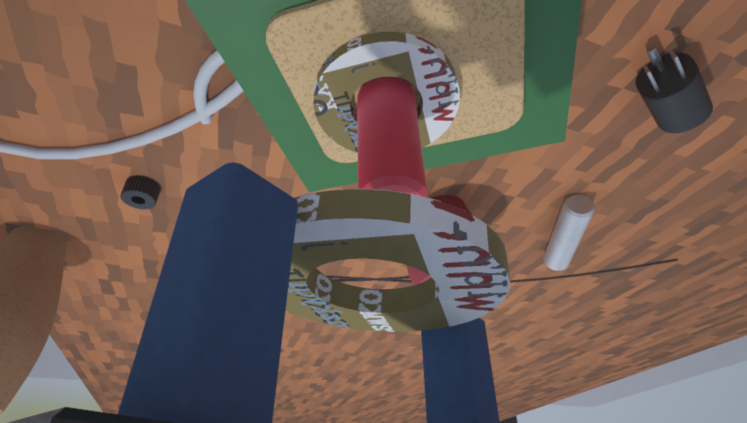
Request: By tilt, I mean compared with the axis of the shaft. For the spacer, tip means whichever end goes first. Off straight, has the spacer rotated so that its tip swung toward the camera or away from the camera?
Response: Toward the camera
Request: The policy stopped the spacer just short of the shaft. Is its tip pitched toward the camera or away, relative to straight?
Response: Its tip is pitched toward the camera.
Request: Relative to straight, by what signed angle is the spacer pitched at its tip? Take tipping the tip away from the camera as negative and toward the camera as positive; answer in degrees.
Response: +2°
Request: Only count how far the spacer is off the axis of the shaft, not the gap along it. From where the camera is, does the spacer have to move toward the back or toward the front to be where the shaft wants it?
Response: back
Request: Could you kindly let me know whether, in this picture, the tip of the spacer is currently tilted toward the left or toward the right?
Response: The tip is tilted toward the right.
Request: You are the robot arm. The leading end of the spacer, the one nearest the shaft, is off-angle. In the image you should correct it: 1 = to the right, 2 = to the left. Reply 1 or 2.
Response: 2
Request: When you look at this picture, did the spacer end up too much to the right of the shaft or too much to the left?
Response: left
